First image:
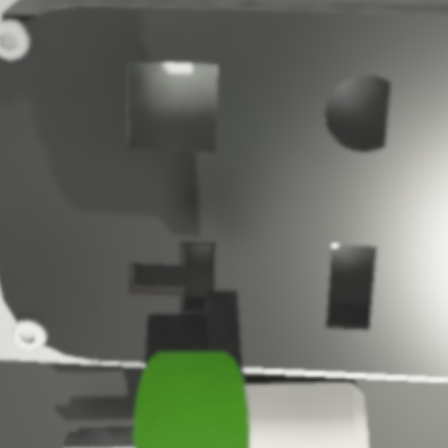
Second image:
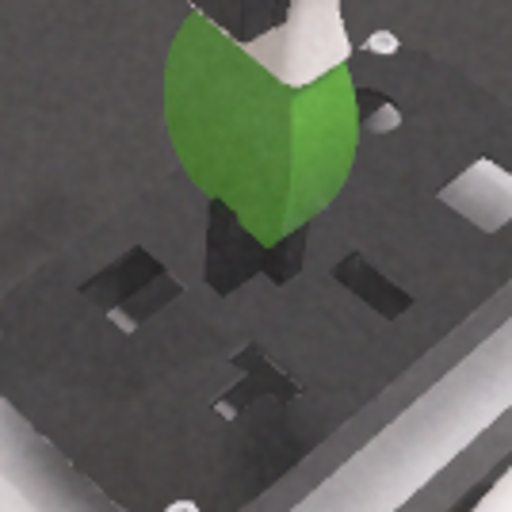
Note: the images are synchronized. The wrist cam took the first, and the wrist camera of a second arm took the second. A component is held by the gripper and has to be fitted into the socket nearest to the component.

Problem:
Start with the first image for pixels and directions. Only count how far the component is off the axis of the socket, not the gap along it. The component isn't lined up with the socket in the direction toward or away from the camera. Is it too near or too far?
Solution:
Too near
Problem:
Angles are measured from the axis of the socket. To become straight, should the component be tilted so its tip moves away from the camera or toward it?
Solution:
It should be tilted so its tip moves away from the camera.
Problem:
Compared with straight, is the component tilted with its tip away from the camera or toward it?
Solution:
It's tilted with its tip toward the camera.
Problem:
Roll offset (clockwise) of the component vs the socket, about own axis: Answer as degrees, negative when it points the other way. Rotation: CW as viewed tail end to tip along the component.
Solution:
0
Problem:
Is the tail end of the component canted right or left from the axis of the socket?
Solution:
right
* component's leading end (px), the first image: [192, 325]
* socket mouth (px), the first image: [171, 280]
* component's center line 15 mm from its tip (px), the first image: [192, 388]
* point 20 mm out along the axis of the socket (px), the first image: [158, 336]
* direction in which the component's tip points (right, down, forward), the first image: [0.00, -0.53, 0.85]
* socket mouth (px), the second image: [248, 386]
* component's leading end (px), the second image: [243, 269]
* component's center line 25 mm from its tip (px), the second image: [253, 169]
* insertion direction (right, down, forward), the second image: [0.02, 0.56, 0.83]
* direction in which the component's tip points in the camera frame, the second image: [-0.13, 0.54, 0.83]
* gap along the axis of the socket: 23.8 mm
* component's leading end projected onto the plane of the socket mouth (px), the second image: [253, 353]
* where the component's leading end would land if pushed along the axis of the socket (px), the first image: [203, 258]
